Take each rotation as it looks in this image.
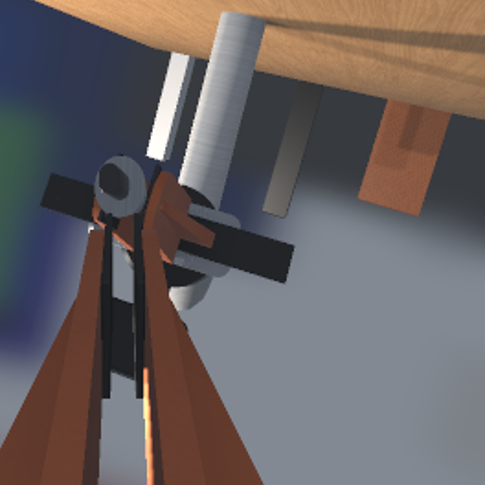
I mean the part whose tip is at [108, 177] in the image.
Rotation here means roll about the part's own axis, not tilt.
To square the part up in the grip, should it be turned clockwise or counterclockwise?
Clockwise
